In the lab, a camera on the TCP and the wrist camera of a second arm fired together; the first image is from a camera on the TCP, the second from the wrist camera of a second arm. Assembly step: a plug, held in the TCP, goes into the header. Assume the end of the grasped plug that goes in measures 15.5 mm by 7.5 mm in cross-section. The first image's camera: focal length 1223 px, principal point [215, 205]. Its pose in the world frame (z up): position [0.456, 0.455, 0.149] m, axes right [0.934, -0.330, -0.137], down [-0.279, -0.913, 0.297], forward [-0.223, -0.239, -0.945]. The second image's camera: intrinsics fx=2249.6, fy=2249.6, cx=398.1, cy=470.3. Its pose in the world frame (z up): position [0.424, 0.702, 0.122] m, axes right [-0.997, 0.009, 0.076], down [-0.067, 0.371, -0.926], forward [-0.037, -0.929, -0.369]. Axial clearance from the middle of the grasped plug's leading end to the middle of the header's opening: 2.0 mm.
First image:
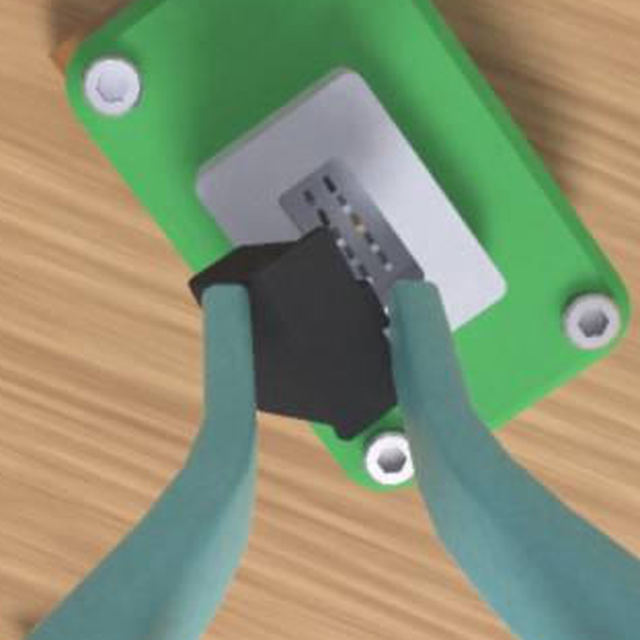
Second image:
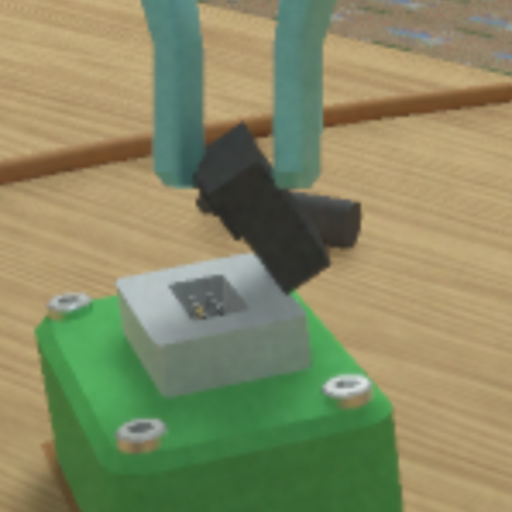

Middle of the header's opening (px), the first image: [352, 238]
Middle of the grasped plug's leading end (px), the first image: [250, 328]
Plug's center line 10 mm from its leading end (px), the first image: [297, 331]
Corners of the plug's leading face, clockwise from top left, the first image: [184, 281], [243, 242], [314, 373], [258, 414]
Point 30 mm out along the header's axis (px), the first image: [398, 326]
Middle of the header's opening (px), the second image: [207, 296]
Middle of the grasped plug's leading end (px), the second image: [301, 261]
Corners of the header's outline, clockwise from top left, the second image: [166, 284], [222, 273], [251, 309], [192, 321]
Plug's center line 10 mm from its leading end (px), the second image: [259, 203]
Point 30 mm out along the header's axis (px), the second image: [176, 74]
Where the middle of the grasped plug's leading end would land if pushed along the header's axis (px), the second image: [303, 275]
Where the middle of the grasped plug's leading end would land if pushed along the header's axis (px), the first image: [250, 322]
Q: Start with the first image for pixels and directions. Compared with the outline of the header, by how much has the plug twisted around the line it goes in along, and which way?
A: Clockwise, 8°.
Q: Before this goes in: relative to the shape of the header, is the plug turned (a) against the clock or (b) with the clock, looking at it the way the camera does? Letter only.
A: b
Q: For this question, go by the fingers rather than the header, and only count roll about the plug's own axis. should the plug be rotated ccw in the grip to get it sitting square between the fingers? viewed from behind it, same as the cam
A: no
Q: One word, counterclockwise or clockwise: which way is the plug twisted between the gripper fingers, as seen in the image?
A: counterclockwise
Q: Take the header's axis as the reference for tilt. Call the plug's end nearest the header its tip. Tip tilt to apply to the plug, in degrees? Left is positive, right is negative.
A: -27°
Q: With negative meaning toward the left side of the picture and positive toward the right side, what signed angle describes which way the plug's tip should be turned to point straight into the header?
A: +27°
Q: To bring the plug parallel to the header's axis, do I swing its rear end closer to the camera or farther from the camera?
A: Farther
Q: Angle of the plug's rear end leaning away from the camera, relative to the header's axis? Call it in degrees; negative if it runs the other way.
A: -8
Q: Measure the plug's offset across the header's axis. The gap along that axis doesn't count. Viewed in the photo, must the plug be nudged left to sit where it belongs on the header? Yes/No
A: No
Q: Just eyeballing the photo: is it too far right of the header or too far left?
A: It's too far left.
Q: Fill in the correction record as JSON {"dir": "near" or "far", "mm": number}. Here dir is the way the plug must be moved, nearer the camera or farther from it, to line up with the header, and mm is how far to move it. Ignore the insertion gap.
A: {"dir": "near", "mm": 5.4}
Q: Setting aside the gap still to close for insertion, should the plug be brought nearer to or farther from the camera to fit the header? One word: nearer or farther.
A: nearer
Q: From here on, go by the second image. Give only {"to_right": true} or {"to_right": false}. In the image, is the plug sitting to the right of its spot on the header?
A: {"to_right": true}
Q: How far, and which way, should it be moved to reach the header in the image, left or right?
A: 12.9 mm left
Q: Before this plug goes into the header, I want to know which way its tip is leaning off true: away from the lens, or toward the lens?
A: Away from the lens
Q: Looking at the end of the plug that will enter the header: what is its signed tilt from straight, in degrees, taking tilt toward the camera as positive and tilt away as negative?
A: -4°
